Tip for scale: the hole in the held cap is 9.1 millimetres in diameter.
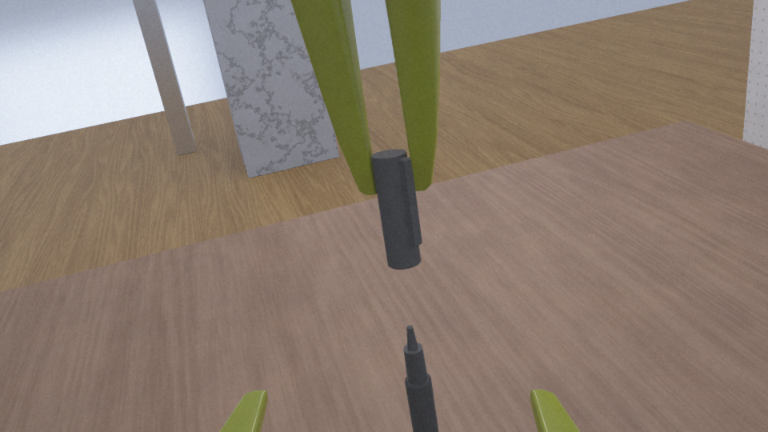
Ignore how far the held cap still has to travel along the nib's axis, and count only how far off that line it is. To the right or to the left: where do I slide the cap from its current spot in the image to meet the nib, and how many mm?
To the left, 1.6 mm
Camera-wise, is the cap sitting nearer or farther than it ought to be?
farther
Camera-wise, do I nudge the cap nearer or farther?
nearer
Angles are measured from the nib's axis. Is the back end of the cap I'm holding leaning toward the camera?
No.
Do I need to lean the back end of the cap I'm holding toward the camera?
Yes.
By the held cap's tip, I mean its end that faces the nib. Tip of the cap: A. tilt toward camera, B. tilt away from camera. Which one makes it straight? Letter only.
B
